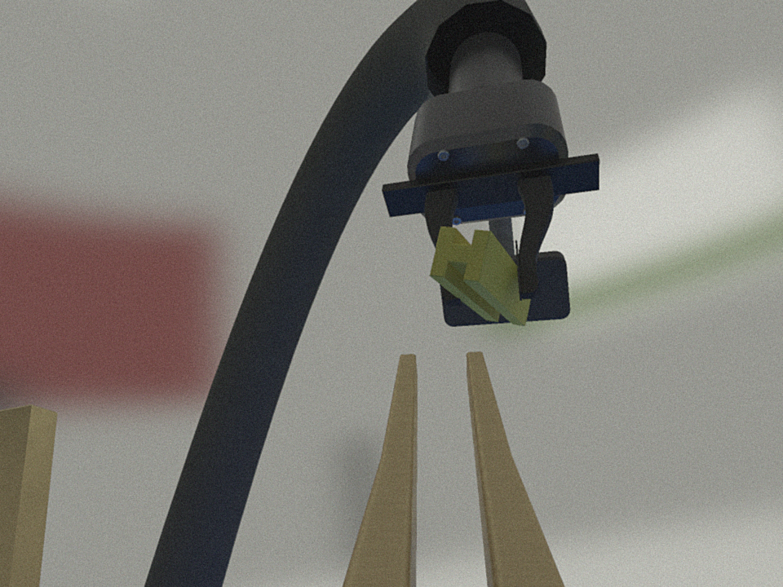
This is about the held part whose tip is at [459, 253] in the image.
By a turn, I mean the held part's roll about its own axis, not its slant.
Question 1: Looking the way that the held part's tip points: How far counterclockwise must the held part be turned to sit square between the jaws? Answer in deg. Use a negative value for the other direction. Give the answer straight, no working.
-16
